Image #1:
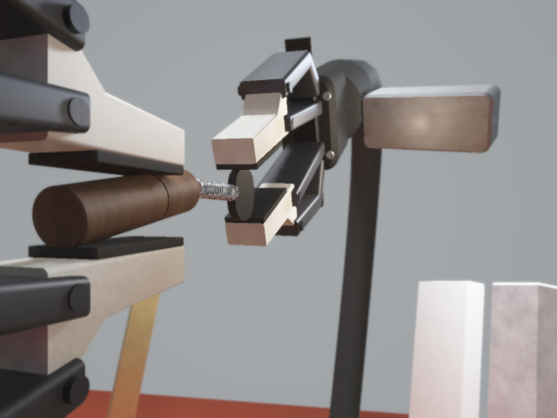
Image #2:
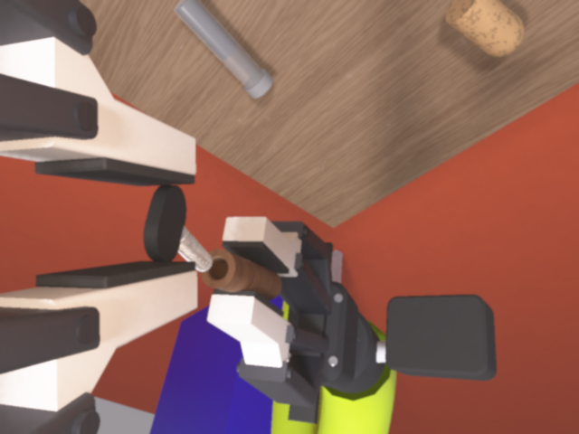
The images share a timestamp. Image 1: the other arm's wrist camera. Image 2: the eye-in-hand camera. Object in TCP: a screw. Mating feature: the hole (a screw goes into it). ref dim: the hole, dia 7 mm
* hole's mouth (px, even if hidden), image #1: (179, 190)
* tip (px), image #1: (194, 188)
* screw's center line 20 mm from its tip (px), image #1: (228, 192)
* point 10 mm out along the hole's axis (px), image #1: (195, 187)
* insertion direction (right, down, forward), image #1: [-0.28, 0.15, -0.95]
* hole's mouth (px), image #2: (217, 268)
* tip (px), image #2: (203, 262)
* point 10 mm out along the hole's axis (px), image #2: (202, 263)
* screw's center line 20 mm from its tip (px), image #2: (179, 237)
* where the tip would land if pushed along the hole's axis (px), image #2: (217, 267)
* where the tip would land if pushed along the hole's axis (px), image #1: (179, 191)
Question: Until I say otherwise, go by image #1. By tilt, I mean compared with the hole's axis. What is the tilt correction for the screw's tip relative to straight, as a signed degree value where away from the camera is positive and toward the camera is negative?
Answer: -6°
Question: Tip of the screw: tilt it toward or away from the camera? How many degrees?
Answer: Toward, 6°
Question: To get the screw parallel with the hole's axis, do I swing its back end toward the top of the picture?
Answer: yes
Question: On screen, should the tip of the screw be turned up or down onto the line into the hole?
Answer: down
